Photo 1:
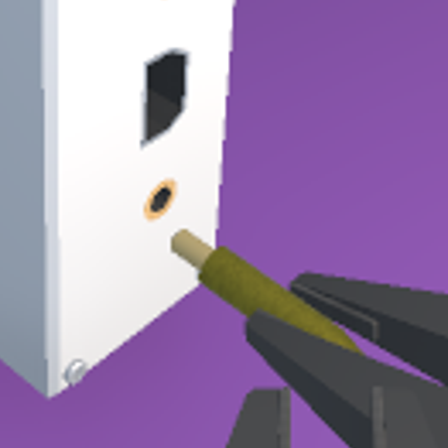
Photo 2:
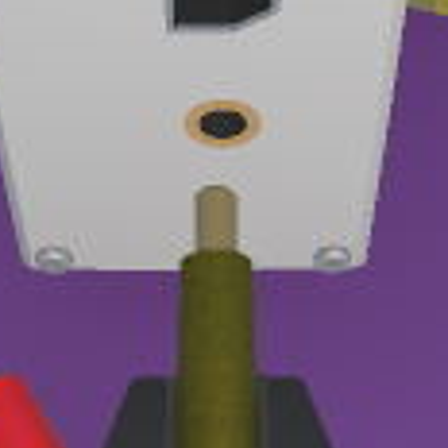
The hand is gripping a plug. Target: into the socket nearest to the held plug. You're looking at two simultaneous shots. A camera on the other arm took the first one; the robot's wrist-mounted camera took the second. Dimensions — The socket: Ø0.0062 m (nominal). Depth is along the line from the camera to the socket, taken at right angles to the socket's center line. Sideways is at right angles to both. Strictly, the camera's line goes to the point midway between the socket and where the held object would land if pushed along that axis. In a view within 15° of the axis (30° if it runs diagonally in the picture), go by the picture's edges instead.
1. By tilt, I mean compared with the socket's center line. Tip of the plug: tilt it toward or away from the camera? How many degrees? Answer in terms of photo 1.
Away, 2°
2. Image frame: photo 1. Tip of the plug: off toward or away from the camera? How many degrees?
Toward, 2°
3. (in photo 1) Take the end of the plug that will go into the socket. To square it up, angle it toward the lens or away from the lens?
Away from the lens
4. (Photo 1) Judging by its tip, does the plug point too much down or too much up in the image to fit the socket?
up
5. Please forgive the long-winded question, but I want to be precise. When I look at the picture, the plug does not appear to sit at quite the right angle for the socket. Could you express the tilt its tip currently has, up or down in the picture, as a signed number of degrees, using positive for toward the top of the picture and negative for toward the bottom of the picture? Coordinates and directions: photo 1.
+2°
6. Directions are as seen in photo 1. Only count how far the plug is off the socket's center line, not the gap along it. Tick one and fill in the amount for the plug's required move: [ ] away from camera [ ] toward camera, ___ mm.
Toward camera, 4.5 mm
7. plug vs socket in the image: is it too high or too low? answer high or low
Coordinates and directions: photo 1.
low
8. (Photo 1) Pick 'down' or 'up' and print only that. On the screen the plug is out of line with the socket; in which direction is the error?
down
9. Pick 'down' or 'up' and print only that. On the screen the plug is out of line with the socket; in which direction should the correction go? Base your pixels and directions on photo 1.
up
